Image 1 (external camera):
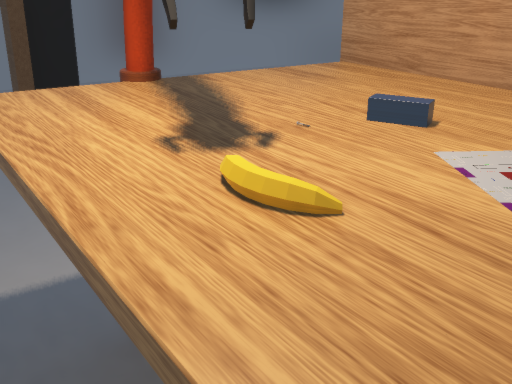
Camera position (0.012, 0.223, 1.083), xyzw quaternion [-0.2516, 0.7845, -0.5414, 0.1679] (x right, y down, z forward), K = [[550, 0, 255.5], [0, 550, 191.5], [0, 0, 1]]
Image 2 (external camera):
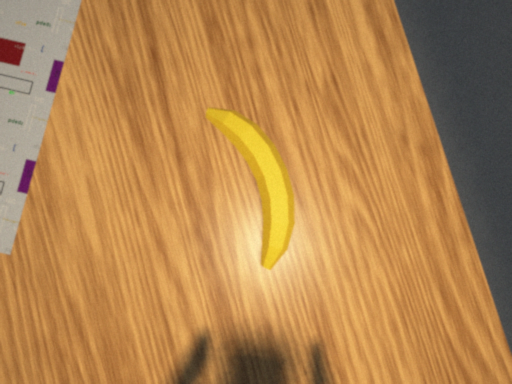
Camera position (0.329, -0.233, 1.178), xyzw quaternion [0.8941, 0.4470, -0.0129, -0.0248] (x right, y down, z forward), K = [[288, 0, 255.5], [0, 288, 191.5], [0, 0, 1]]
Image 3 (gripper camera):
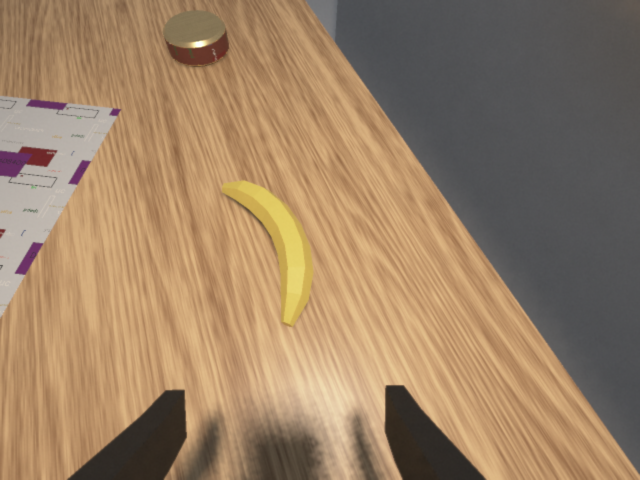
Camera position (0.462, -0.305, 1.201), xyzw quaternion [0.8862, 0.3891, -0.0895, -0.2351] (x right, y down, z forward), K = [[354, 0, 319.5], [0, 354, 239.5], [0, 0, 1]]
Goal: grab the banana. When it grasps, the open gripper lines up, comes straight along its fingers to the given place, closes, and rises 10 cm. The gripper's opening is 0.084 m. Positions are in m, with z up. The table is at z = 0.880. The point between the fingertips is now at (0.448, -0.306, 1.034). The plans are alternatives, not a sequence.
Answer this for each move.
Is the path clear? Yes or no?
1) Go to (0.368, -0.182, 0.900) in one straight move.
No
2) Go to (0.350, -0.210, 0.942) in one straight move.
Yes
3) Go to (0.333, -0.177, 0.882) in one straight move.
No
